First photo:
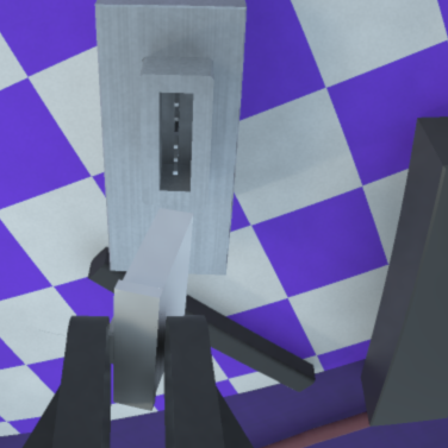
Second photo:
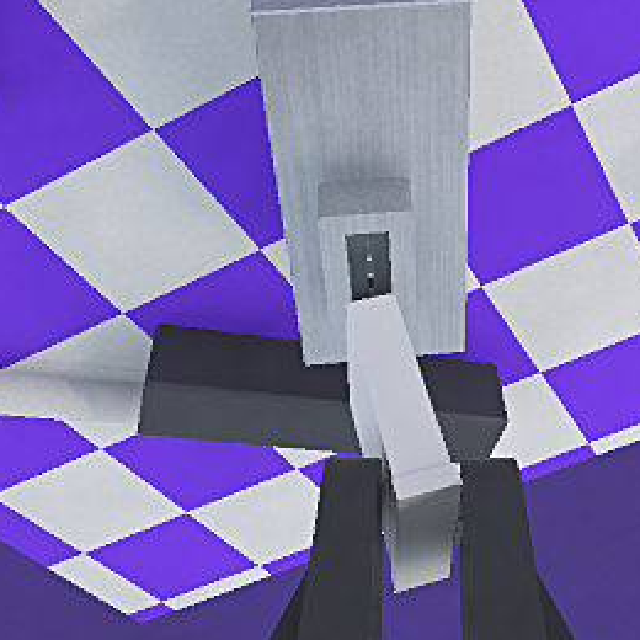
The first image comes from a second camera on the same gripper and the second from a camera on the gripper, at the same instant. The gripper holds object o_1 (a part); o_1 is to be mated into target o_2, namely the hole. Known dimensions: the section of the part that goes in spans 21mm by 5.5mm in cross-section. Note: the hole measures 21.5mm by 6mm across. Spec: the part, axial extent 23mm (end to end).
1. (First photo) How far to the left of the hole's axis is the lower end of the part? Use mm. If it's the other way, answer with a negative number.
-1

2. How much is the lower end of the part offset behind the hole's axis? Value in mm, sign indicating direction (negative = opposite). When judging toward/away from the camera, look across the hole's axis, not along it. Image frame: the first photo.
10

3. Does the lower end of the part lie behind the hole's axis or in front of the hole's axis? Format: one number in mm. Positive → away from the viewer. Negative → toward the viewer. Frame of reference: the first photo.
10

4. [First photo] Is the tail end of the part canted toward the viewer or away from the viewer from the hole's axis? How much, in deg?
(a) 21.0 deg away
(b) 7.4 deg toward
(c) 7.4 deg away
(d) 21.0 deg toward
b

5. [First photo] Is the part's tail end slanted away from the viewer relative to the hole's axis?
no

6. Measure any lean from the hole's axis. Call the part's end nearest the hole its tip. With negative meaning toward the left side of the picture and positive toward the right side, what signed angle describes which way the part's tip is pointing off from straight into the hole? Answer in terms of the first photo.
+11.1°

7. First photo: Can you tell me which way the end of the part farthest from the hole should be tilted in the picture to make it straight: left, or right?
Right

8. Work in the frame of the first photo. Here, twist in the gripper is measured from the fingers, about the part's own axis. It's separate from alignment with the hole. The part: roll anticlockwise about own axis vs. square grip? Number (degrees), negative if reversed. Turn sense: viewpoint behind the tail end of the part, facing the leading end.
-1.6

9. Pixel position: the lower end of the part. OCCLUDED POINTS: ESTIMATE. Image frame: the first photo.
(173, 263)

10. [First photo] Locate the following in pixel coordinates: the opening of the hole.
(175, 144)

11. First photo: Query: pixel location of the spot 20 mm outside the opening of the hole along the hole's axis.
(170, 213)

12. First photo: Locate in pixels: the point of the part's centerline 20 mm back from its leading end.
(140, 341)

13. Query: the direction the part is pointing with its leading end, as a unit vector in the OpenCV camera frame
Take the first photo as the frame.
[0.28, -0.37, 0.89]

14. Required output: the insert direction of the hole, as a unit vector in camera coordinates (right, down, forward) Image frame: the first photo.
[0.09, -0.50, 0.86]

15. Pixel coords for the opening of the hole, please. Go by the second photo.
(371, 289)

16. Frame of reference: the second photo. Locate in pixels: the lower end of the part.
(370, 351)

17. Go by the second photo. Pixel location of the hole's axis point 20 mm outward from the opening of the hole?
(379, 404)

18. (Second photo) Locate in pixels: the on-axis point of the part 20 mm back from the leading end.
(418, 515)

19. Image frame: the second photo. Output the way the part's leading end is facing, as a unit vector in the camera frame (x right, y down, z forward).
[-0.28, -0.68, 0.68]

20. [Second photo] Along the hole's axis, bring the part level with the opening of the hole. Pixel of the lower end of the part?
(362, 235)

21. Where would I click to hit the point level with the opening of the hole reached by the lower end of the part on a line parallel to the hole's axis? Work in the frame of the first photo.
(177, 190)
